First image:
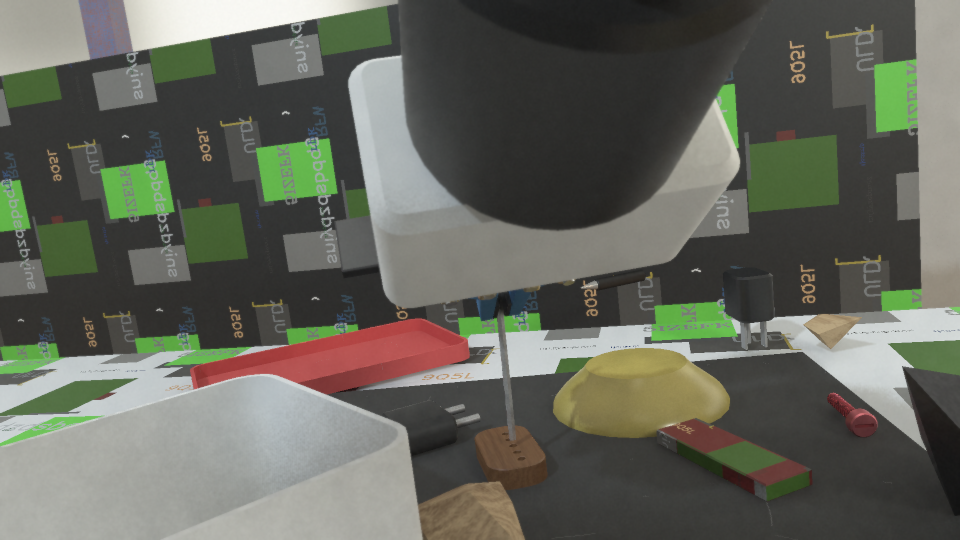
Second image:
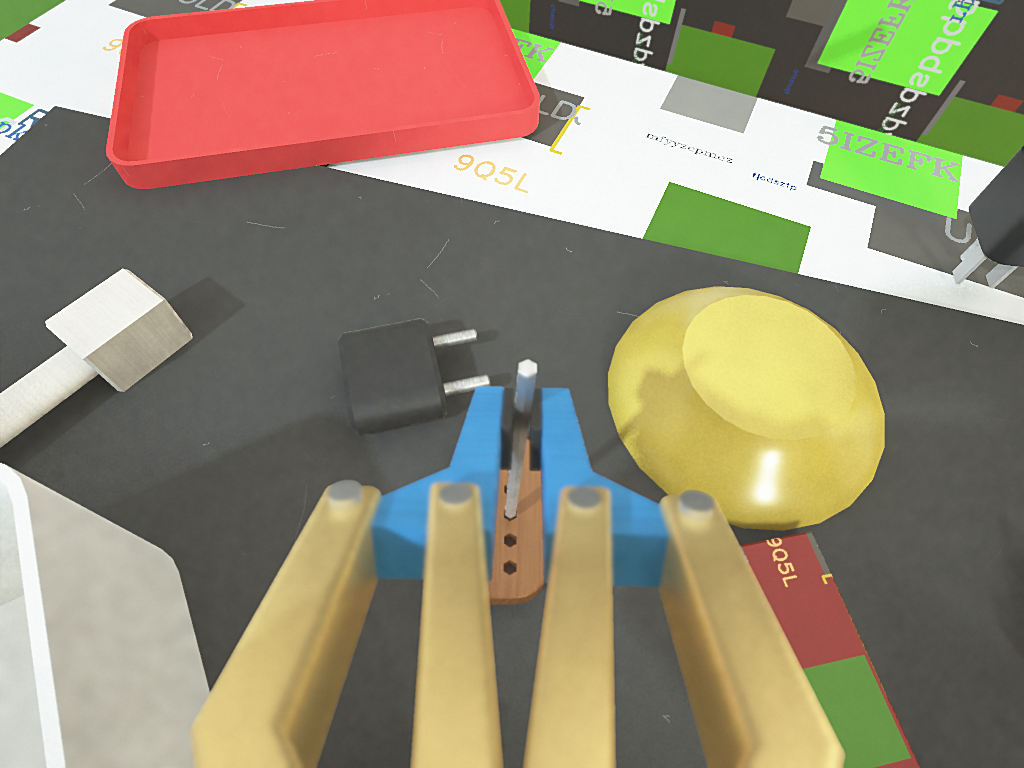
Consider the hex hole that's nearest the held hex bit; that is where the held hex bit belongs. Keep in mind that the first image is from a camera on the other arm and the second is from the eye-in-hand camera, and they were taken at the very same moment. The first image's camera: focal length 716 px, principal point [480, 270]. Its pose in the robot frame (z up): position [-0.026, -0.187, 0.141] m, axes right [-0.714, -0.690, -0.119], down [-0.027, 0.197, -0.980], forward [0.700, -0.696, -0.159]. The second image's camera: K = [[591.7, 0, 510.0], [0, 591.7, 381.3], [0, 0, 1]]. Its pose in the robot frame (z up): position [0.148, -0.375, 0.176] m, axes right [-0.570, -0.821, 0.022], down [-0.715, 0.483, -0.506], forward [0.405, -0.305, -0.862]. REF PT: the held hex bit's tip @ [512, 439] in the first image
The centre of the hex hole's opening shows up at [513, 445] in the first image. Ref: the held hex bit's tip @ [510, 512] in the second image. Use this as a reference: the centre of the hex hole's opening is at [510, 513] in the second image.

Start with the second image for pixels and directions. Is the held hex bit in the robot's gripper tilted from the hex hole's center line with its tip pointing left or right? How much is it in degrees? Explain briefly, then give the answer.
Tip at [510, 512]
50 mm back along its center line: [518, 443]
If it were straight, that would be at [515, 438]
The difference has a component of 3.4 px right
At about 4.74 px/mm, that's 3.4 / 4.74 = 0.7 mm
Its rear end leans asin(0.7 / 50) = 1° that way, so its tip points left
=> left, 1 deg
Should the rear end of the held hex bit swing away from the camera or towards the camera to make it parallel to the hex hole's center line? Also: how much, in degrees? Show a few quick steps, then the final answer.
If it were straight, the held hex bit would be seen about 18° from end-on
It's seen about 17° from end-on
Its rear end leans 18 - 17 = 1° towards the camera, so its tip points away from the camera
=> away, 1 deg
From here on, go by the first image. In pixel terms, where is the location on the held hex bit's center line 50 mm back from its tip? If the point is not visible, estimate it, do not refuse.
[502, 333]
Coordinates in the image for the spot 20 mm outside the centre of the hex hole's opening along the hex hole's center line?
[508, 403]
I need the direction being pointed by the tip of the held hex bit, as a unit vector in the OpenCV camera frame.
[0.10, 0.98, 0.18]
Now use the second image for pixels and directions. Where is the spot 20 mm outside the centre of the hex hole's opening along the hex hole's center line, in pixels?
[511, 489]
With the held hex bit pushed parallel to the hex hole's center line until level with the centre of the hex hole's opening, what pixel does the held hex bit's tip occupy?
[510, 516]
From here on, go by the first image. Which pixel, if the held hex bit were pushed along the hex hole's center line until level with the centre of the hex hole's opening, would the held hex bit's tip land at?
[513, 446]
